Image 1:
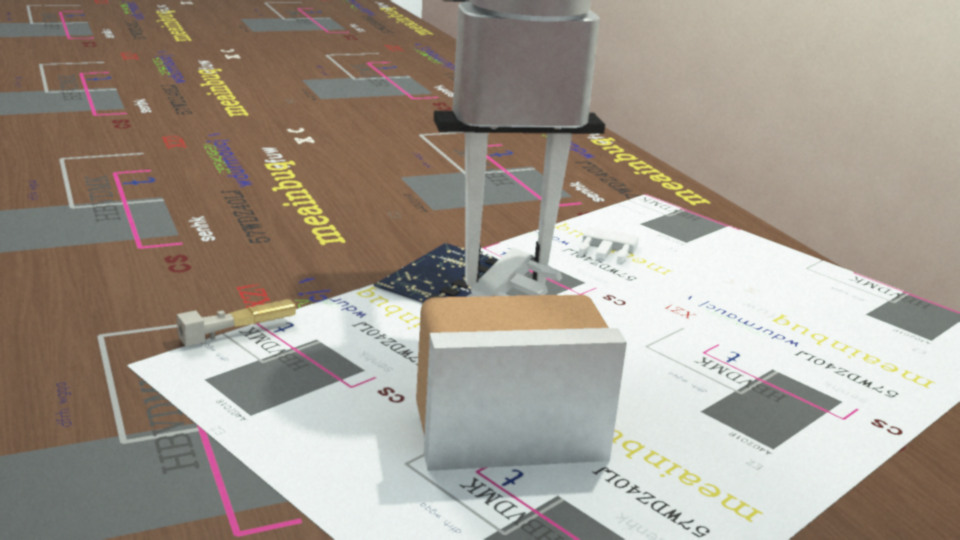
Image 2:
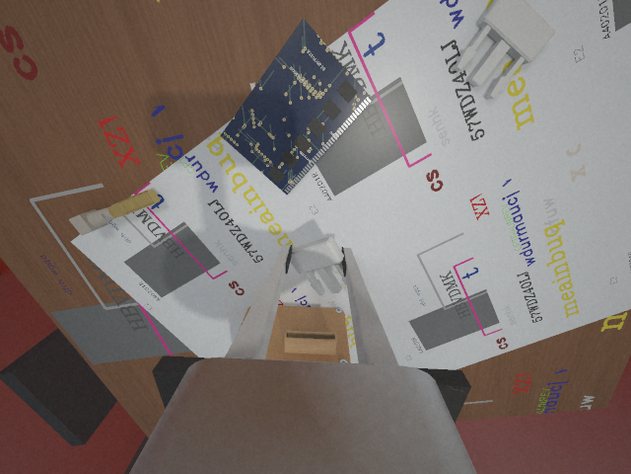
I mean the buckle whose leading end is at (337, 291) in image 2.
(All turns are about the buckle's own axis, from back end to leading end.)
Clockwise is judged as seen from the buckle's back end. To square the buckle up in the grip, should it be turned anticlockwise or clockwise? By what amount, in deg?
anticlockwise, 29°
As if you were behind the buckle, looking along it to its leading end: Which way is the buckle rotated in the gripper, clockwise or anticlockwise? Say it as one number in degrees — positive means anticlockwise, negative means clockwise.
-29
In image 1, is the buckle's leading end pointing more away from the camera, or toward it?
toward
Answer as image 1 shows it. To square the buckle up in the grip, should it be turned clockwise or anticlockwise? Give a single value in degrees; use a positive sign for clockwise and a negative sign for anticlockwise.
+29
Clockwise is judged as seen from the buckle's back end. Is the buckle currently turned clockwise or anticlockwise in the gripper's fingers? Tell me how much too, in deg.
clockwise, 29°
